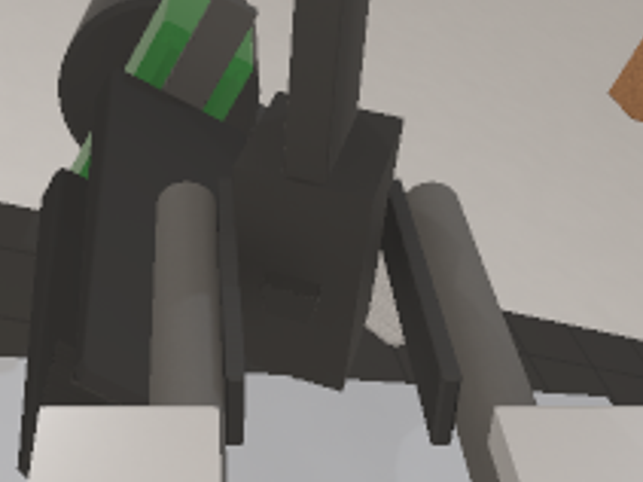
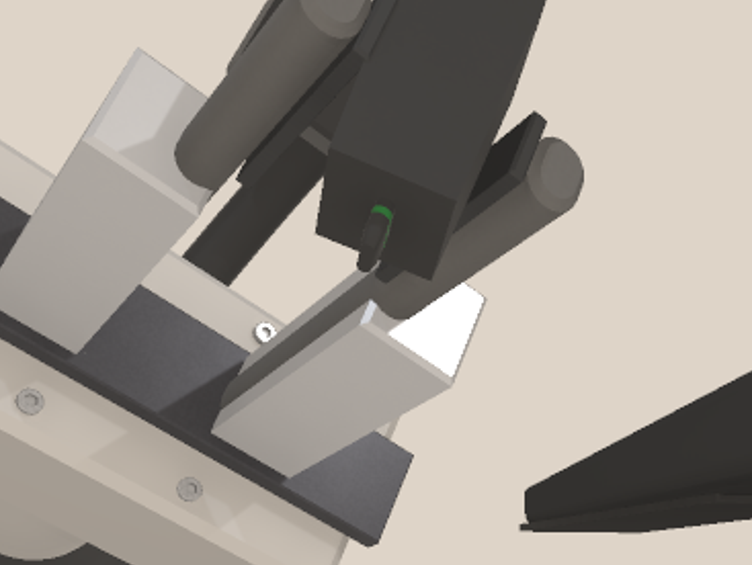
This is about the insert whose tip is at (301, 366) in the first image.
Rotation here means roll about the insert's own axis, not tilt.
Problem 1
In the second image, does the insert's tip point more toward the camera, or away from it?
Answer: toward
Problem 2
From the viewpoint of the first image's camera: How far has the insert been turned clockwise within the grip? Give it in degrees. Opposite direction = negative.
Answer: 22
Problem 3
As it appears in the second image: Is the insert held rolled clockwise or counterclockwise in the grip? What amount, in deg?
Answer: 22° counterclockwise
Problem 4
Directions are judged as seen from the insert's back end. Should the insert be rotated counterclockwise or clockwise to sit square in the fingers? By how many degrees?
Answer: 22° counterclockwise
